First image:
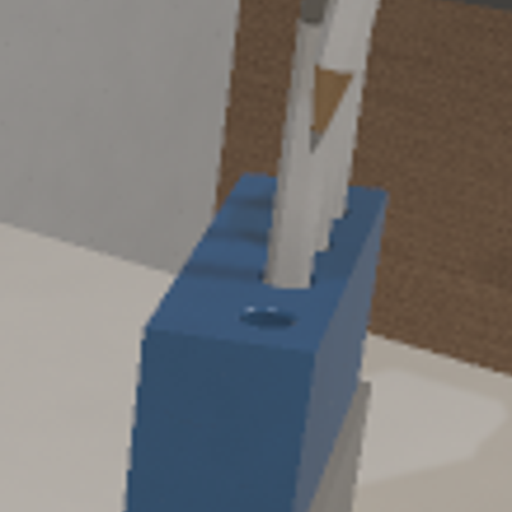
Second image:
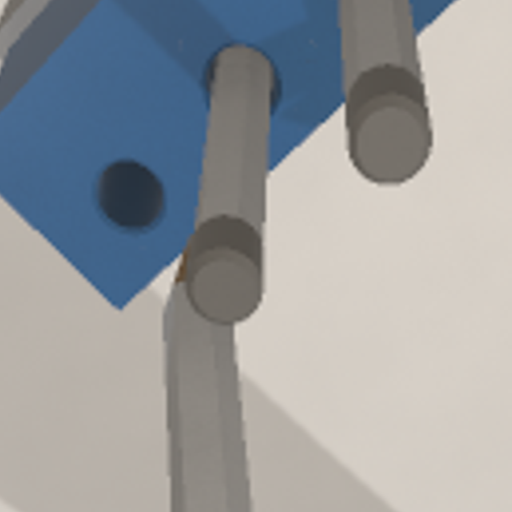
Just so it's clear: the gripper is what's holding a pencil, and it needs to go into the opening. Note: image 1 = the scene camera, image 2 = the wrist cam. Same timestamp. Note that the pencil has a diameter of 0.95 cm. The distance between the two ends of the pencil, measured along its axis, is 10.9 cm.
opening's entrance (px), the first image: [267, 317]
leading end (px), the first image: [312, 151]
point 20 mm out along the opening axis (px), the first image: [279, 224]
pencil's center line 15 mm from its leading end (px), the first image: [331, 80]
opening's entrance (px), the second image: [129, 197]
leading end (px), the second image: [191, 238]
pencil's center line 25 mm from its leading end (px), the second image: [198, 337]
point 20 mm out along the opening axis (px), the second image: [117, 252]
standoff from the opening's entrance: 31.4 mm
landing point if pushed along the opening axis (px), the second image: [203, 150]
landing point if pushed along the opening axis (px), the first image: [291, 296]
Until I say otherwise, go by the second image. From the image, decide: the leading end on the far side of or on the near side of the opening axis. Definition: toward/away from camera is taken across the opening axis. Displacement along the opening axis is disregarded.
near side
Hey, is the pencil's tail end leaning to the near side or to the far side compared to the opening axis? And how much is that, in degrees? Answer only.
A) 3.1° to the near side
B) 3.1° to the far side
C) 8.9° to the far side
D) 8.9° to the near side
B
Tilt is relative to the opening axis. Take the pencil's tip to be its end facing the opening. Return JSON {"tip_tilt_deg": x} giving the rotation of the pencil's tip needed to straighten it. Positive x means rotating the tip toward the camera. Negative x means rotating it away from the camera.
{"tip_tilt_deg": -3.1}
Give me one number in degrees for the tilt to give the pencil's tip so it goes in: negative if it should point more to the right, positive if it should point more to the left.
-6.3°
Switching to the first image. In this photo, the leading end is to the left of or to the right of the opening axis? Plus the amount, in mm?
4.4 mm right
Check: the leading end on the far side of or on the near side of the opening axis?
far side
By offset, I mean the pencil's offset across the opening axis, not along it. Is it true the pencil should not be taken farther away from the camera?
Yes
